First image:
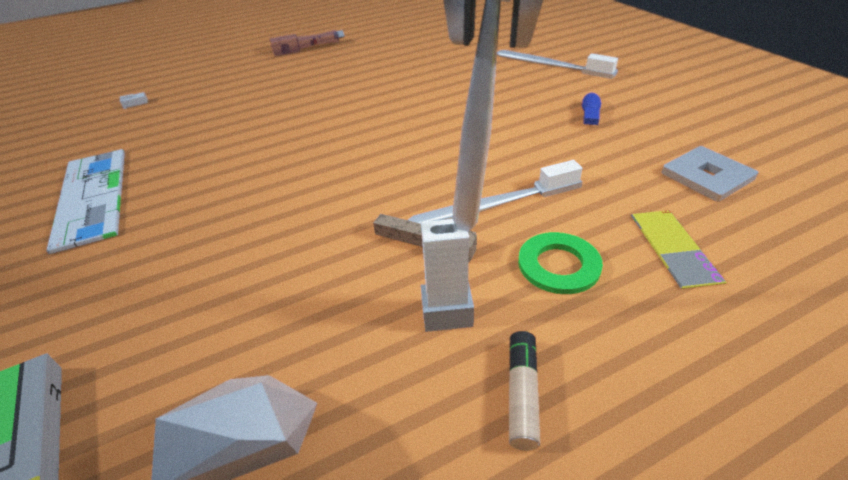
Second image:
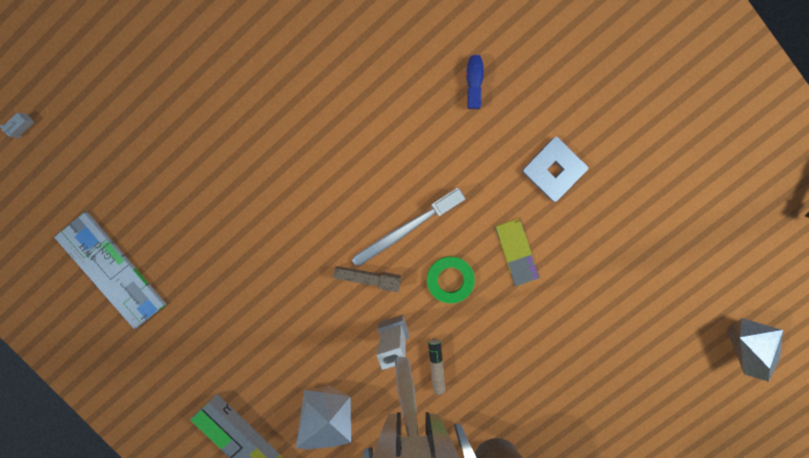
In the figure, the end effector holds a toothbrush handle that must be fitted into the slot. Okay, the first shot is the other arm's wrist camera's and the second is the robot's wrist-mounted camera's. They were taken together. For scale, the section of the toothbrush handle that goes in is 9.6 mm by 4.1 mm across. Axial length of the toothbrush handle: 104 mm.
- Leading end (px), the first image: [463, 228]
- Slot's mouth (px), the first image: [444, 228]
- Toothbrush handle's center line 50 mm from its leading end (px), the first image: [480, 97]
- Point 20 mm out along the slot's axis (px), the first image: [443, 185]
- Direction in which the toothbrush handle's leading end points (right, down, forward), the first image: [-0.05, 0.80, 0.60]
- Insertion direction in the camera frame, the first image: [0.06, 0.75, 0.66]
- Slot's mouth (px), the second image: [390, 359]
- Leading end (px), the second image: [401, 358]
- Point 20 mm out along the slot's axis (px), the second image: [389, 376]
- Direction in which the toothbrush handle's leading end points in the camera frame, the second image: [-0.07, 0.00, 1.00]
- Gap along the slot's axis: 0.6 mm
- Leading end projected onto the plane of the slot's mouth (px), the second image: [401, 358]
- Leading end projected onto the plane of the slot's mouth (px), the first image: [463, 229]
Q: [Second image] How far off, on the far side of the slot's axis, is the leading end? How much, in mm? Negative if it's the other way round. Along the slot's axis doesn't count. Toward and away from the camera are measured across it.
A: -1.3
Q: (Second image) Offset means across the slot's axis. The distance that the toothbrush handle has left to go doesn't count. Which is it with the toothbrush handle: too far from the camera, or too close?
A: Too close to the camera, 1.3 mm.
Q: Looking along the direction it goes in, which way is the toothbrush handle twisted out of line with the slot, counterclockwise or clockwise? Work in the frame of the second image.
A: It's twisted 19° clockwise out of line.
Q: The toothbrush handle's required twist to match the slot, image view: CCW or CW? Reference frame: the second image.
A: CCW
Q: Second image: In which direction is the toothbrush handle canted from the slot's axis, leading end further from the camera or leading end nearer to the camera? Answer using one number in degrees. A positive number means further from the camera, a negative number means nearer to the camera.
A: 6
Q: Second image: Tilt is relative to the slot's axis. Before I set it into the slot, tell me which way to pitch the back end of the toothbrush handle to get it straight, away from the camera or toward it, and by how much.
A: Away from the camera by 6°
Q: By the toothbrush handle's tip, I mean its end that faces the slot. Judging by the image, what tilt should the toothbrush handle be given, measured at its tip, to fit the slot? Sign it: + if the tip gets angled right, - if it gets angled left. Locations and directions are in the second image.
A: 4°
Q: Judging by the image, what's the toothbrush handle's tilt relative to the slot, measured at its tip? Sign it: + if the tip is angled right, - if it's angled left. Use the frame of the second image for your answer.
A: -4°
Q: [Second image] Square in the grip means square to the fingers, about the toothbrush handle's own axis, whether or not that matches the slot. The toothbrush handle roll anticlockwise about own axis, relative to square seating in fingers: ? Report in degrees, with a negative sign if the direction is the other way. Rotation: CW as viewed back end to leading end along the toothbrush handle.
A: 0
